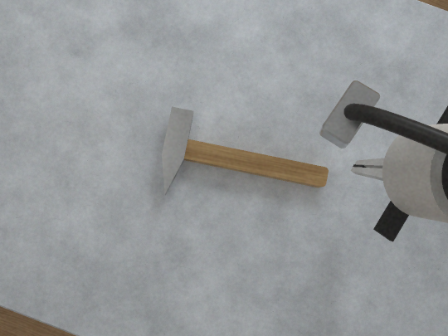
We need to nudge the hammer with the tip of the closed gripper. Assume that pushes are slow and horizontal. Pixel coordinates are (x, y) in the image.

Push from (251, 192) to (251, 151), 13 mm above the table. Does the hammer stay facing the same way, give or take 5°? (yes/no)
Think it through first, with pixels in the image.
In the image, it goes mostly up.
The center of mass is at (183, 146).
The push's line passes right of the center of mass.
Pushing up, right of the center of mass, turns it counterclockwise.
Answer: no
